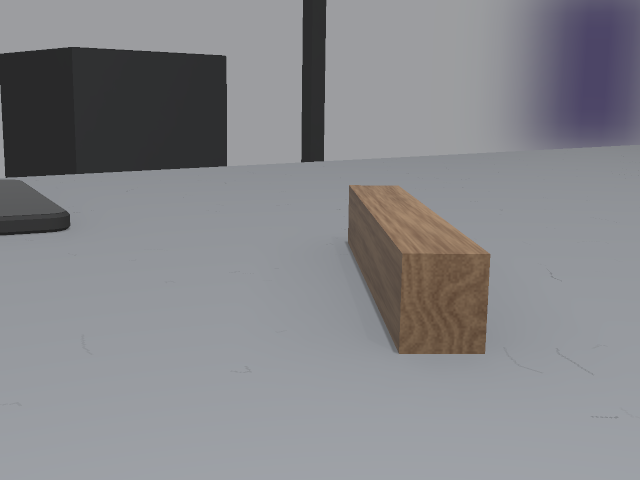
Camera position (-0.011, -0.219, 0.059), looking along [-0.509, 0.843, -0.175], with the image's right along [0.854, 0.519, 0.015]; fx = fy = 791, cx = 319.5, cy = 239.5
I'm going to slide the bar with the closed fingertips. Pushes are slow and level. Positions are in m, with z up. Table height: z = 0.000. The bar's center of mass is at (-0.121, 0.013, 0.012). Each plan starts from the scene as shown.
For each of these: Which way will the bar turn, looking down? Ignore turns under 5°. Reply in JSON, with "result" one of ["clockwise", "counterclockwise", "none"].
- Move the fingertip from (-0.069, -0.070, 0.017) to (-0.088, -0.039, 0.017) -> {"result": "none"}
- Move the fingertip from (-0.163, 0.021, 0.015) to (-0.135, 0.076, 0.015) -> {"result": "clockwise"}
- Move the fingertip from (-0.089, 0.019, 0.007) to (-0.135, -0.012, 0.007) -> {"result": "clockwise"}
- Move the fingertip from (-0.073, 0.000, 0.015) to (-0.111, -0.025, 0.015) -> {"result": "clockwise"}
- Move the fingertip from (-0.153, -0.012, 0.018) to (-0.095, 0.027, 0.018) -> {"result": "counterclockwise"}
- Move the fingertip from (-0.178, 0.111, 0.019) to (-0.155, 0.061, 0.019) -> {"result": "none"}
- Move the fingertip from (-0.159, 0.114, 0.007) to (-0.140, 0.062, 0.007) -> {"result": "none"}
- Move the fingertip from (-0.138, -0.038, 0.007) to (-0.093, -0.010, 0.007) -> {"result": "counterclockwise"}
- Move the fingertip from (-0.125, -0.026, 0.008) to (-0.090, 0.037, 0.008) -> {"result": "counterclockwise"}
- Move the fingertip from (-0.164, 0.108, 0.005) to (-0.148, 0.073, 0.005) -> {"result": "none"}
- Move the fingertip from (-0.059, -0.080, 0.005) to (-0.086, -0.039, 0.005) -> {"result": "none"}
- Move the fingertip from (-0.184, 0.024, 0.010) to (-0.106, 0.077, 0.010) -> {"result": "clockwise"}
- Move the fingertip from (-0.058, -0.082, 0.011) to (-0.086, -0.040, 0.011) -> {"result": "none"}
